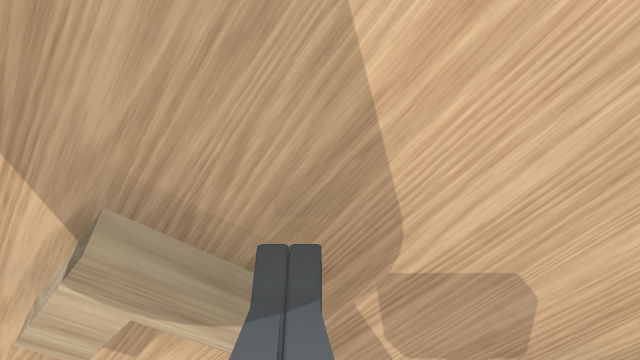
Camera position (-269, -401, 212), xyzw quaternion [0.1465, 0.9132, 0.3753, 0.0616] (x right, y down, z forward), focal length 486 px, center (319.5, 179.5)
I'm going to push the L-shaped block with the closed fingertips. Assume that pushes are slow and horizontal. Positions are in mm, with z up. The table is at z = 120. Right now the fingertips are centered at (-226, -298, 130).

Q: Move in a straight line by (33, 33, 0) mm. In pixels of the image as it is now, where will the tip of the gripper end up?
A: (234, 327)

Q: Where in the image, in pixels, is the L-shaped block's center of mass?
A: (152, 300)

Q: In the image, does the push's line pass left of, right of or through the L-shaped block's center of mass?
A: Right of it

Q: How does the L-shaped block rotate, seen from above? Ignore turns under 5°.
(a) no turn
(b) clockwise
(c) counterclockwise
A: b
